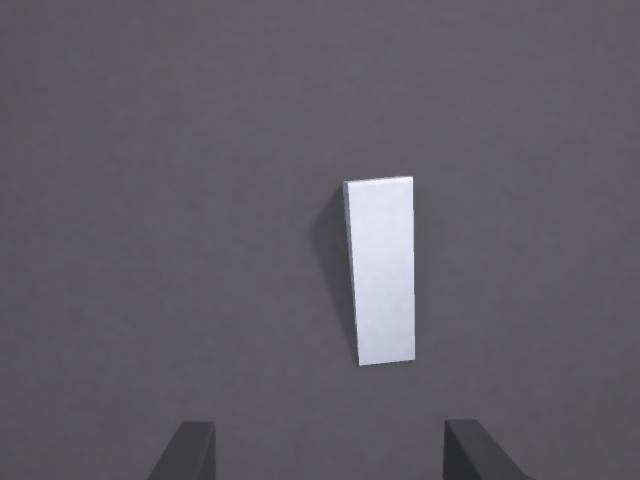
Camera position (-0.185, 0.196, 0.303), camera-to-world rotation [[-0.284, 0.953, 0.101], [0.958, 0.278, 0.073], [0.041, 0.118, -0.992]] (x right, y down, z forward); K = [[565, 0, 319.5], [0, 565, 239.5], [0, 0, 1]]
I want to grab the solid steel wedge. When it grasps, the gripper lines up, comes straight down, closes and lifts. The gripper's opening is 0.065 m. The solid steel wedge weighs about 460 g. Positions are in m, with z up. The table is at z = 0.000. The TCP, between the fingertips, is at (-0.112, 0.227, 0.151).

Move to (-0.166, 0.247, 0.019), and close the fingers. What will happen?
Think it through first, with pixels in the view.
Open fingertips: (319, 237) and (446, 238)
Their height above the table: 0.019 m
Way in: clear.
The fingers overlap it by 0.009 m from their tips.
Width at the pads: 0.032 m
Once gripped, the pads press on it about 5° from head-on.
Weight: about 460 g
Center of mass: (379, 249), 0.007 m horizontally from the middle of where it's gripped
The pads can hold that.
Answer: It's held firmly, and lifts cleanly.
